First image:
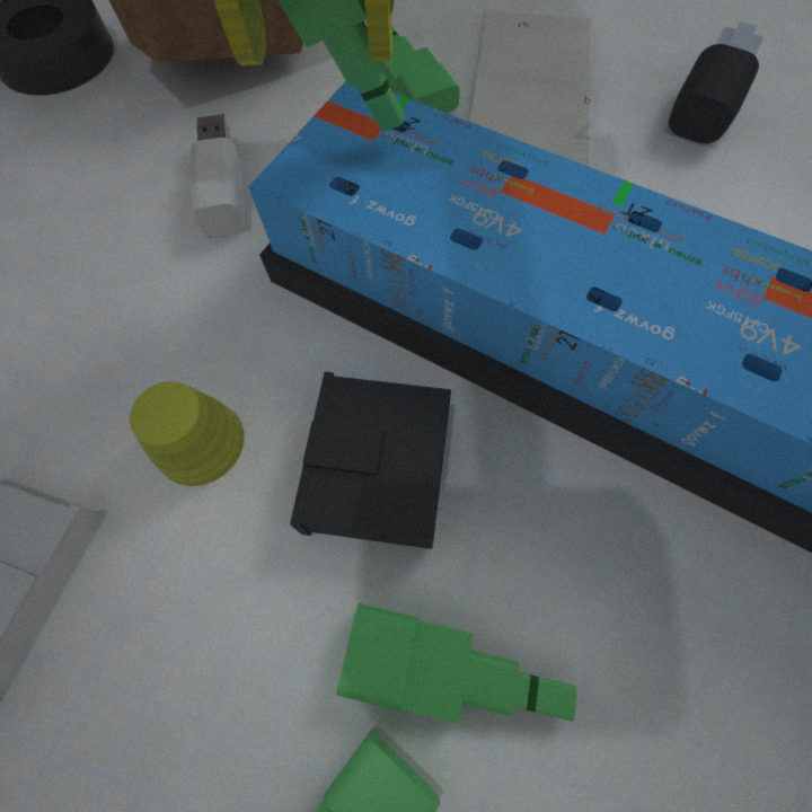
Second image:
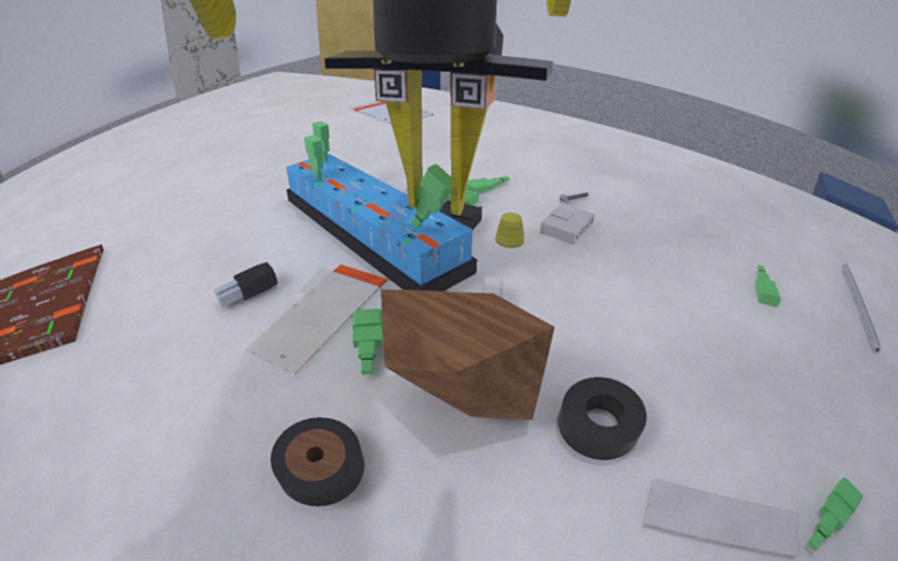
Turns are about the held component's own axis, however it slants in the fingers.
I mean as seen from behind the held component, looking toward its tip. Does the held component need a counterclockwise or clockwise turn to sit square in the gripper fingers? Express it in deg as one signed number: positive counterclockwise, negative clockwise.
21

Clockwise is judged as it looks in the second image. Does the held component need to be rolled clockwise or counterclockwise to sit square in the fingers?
Counterclockwise

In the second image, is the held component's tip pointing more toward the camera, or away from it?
Away
